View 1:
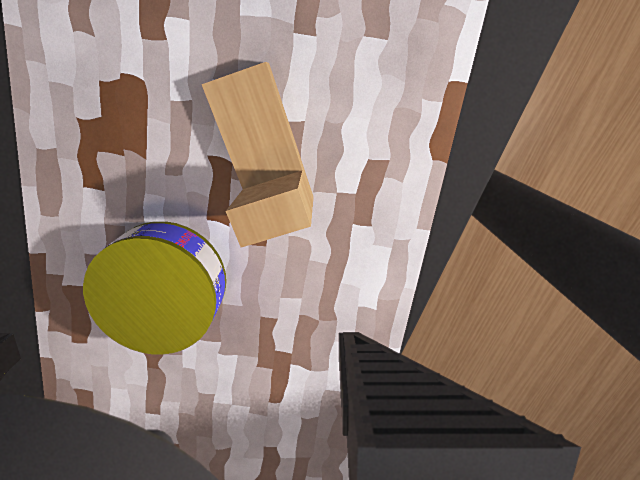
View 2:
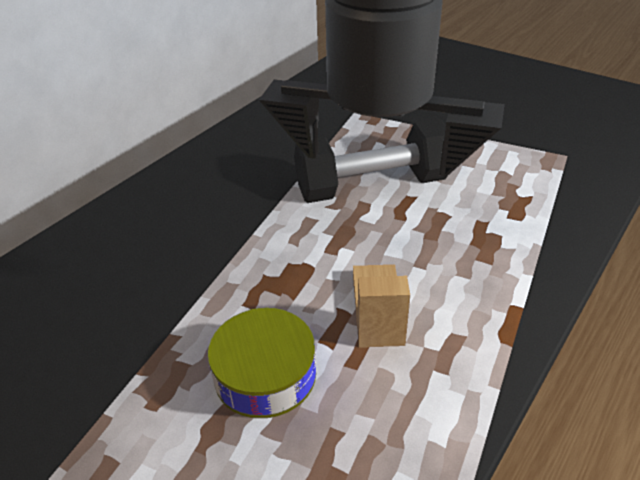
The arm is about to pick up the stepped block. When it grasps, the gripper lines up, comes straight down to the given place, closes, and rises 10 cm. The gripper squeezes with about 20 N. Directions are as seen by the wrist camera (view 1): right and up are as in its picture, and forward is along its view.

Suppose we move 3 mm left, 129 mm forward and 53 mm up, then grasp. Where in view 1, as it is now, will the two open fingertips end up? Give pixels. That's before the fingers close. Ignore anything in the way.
[174, 197] and [323, 196]

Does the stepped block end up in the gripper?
Yes

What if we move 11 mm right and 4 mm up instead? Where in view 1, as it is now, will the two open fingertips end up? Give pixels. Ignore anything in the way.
[60, 331] and [381, 330]

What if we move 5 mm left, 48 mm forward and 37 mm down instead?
[97, 410] and [321, 410]

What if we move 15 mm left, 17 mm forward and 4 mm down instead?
[10, 344] and [288, 343]

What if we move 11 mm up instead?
[17, 305] and [338, 304]

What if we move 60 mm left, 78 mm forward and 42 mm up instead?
[9, 209] and [197, 208]

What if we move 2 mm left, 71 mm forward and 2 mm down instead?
[132, 309] and [327, 308]
